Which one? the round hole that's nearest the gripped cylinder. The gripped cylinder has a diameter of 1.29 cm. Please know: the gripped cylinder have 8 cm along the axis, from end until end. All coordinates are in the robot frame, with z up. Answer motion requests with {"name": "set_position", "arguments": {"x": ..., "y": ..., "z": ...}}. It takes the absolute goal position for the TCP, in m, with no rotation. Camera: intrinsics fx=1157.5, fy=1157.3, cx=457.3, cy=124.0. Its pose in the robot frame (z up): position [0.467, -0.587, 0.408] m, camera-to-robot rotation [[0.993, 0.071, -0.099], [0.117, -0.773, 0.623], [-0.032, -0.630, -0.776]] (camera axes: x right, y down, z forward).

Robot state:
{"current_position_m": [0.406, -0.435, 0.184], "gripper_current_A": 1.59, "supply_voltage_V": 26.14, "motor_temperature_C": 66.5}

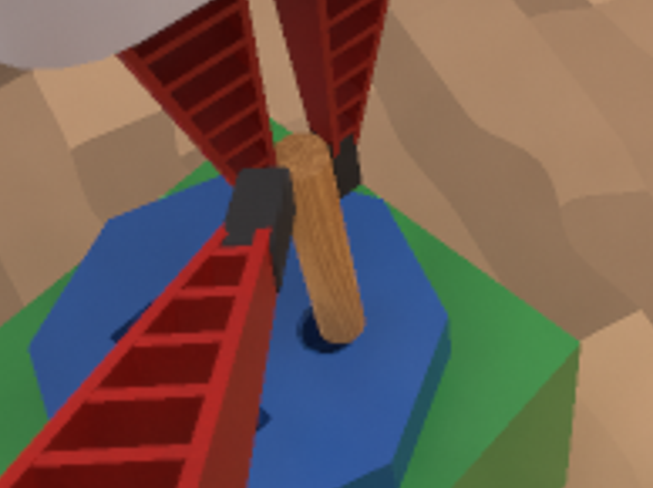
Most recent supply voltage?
26.14 V
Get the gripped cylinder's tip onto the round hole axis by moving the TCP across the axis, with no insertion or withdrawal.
{"name": "set_position", "arguments": {"x": 0.402, "y": -0.437, "z": 0.184}}
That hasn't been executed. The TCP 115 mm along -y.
{"name": "set_position", "arguments": {"x": 0.406, "y": -0.550, "z": 0.184}}
